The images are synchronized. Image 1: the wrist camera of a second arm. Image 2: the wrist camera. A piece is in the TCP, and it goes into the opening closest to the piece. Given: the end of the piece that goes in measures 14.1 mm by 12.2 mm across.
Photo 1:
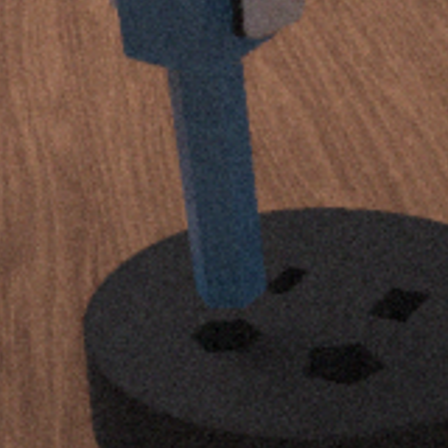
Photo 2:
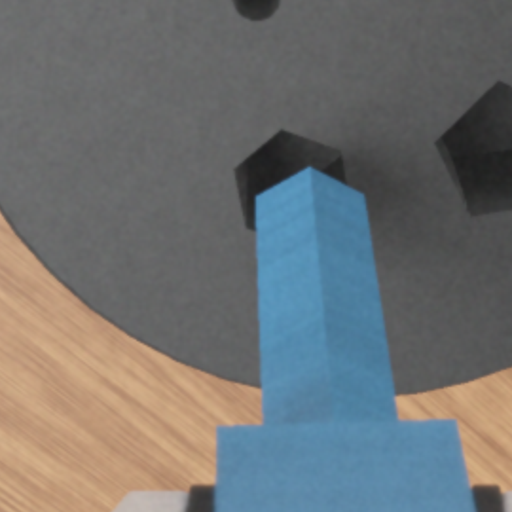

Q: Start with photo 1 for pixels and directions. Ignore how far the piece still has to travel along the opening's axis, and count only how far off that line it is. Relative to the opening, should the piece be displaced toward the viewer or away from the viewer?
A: Away from the viewer
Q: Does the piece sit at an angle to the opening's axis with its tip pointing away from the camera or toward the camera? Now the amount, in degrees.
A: Away, 6.4 degrees
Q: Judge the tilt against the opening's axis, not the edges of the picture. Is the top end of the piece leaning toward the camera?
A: Yes
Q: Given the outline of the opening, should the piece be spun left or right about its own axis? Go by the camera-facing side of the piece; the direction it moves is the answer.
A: Right
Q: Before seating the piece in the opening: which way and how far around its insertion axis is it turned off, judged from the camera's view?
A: clockwise 9.3°
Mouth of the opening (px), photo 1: (226, 335)
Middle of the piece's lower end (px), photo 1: (231, 289)
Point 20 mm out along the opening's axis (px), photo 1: (222, 247)
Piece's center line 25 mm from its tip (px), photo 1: (218, 180)
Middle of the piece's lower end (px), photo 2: (310, 224)
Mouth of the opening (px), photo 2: (292, 189)
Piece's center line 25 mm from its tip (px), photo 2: (320, 341)
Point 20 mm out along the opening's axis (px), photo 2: (294, 251)
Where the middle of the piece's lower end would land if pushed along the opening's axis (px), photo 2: (308, 191)
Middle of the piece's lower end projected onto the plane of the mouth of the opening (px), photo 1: (233, 338)
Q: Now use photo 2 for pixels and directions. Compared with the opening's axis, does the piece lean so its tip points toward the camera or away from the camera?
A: Toward
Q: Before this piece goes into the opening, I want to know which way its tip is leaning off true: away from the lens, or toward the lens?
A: Toward the lens
